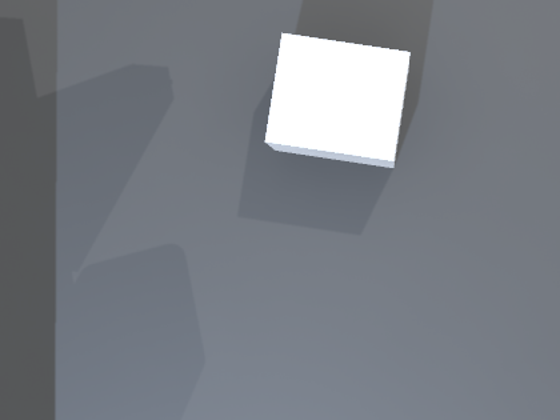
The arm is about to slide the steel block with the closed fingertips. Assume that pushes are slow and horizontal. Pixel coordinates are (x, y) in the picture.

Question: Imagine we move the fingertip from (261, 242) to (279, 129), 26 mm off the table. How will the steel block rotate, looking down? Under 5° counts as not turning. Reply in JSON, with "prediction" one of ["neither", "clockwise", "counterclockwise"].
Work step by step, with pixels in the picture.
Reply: In the picture, it goes mostly up.
The center of mass is at (340, 103).
The push's line passes left of the center of mass.
Pushing up, left of the center of mass, turns it clockwise.
Answer: {"prediction": "clockwise"}
